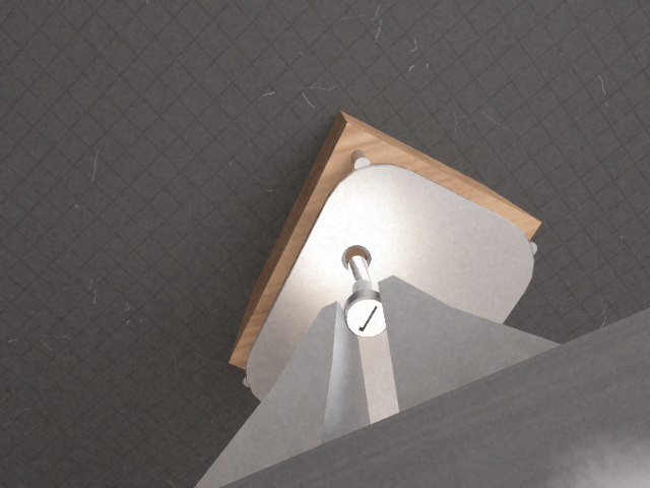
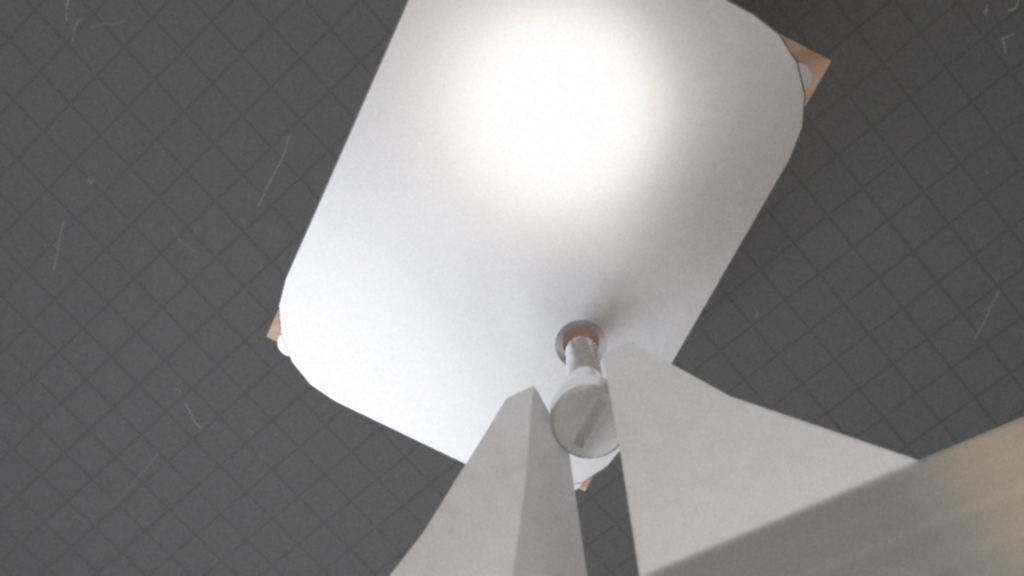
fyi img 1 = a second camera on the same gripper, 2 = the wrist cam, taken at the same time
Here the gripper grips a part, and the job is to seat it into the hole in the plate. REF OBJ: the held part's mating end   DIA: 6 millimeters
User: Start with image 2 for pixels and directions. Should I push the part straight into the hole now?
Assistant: Yes. It's lined up and straight, so slide it straight in.
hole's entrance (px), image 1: (356, 259)
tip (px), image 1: (357, 264)
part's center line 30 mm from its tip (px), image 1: (365, 308)
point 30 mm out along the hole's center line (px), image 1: (364, 300)
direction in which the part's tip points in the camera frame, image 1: [-0.01, -0.34, 0.94]
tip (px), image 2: (581, 350)
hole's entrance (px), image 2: (581, 344)
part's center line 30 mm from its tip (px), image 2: (588, 410)
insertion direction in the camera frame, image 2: [0.05, -0.22, 0.97]
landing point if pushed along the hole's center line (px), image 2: (580, 344)
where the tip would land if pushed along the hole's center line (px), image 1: (356, 259)
